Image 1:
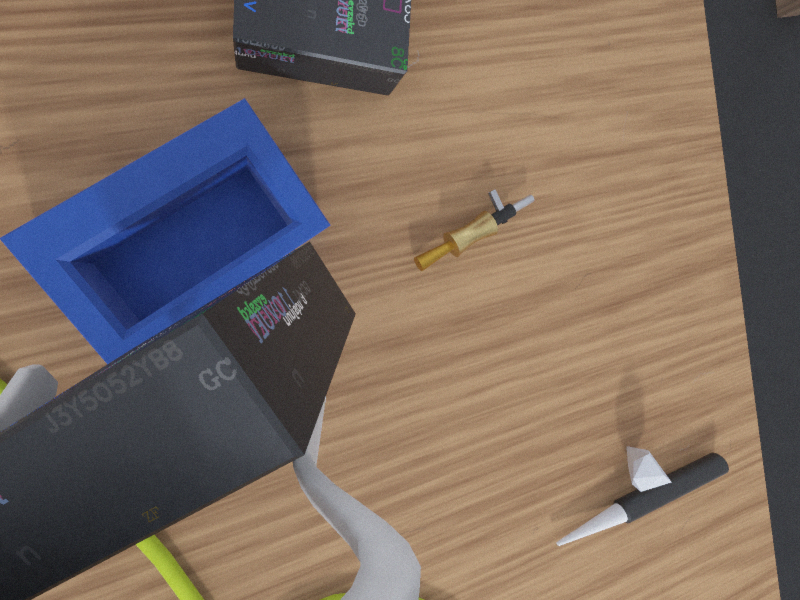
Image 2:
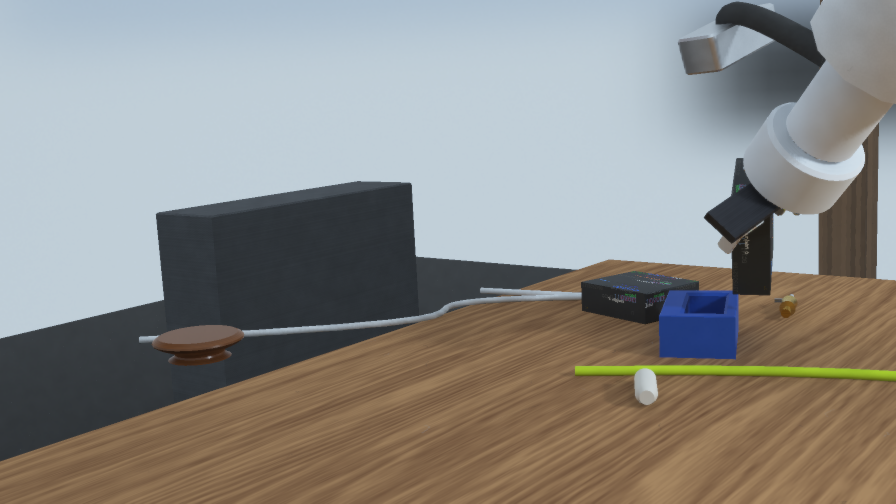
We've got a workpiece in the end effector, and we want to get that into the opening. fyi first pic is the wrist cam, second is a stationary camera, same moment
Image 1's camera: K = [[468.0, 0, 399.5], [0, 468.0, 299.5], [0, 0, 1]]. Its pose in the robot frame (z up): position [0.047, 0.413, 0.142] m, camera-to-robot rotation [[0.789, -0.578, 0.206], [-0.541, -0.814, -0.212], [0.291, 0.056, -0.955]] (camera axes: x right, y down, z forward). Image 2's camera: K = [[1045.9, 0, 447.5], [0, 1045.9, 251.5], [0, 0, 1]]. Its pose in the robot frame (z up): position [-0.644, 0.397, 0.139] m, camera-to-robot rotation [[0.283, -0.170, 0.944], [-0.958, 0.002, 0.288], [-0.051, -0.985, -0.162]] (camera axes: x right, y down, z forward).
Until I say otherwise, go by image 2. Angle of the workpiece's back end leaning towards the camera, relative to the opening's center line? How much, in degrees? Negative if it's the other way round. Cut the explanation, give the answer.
21
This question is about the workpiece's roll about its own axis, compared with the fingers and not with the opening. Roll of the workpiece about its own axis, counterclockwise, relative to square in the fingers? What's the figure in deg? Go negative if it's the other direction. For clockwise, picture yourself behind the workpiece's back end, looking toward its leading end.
31
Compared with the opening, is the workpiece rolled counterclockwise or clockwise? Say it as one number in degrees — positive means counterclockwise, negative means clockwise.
-2
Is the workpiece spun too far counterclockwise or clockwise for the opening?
Clockwise
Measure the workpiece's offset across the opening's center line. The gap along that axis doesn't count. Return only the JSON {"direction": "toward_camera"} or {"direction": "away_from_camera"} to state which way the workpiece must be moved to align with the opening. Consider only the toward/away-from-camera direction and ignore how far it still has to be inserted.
{"direction": "away_from_camera"}
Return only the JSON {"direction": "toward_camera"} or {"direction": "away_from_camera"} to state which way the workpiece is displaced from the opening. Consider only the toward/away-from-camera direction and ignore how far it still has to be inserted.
{"direction": "toward_camera"}
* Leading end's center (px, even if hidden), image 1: (245, 329)
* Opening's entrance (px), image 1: (187, 240)
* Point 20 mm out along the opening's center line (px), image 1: (176, 235)
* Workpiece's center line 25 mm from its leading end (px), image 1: (207, 365)
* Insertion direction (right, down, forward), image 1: [-0.29, -0.06, 0.96]
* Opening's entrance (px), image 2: (705, 302)
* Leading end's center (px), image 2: (753, 271)
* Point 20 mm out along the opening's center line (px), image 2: (705, 272)
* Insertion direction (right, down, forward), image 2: [0.05, 0.99, 0.16]
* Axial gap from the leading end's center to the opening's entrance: 20.6 mm
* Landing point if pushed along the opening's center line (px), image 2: (753, 303)
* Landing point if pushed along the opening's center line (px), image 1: (247, 321)
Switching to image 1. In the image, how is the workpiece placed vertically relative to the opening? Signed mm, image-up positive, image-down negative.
-24.9 mm
